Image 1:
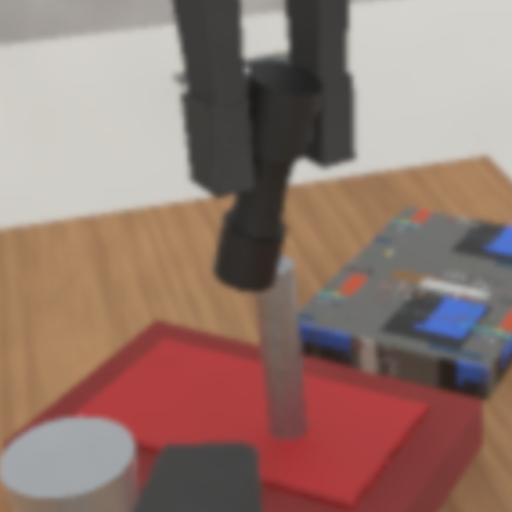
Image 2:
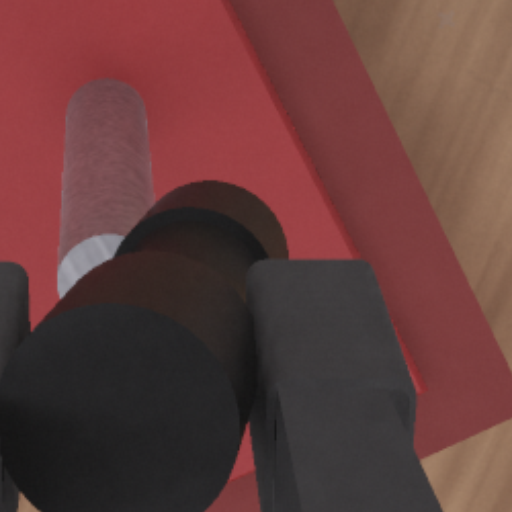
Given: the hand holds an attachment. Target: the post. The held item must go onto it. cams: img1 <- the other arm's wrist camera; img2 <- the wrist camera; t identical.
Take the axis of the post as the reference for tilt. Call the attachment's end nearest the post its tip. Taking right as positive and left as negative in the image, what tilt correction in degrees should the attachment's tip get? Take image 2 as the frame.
-10°

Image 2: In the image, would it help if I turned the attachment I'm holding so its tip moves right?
No

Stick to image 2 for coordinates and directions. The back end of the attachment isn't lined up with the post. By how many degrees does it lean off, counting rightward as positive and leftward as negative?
-10°

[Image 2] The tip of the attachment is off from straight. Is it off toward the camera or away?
away

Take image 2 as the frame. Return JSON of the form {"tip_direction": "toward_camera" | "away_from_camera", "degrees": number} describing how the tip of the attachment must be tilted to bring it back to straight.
{"tip_direction": "toward_camera", "degrees": 13}

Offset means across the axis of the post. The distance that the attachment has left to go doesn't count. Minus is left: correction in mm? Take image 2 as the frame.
-9.2 mm

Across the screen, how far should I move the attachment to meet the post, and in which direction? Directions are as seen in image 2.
9.2 mm to the left

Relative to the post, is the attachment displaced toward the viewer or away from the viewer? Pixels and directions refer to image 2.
Toward the viewer
